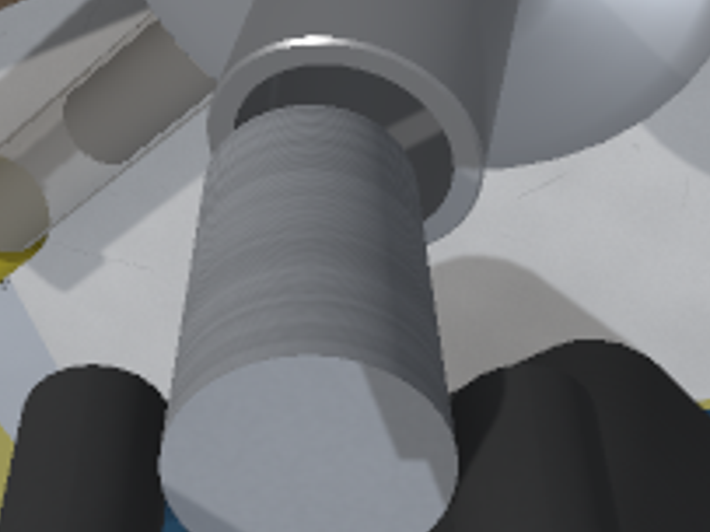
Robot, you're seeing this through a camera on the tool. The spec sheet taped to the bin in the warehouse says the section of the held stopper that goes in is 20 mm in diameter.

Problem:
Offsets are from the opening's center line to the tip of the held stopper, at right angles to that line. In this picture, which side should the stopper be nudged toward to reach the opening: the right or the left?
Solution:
It should be nudged toward the right.
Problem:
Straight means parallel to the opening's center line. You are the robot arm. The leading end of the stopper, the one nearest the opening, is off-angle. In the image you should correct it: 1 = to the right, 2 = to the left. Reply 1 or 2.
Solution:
1
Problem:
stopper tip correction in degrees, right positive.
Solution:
11
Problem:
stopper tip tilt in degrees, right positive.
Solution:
-11
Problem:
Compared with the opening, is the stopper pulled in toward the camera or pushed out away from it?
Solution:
Pushed out
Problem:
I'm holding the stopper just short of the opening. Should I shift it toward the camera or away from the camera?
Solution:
I should shift it toward the camera.
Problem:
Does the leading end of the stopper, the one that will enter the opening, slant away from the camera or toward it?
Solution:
away
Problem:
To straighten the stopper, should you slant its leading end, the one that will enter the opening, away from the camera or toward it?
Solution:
toward
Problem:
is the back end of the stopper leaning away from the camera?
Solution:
no
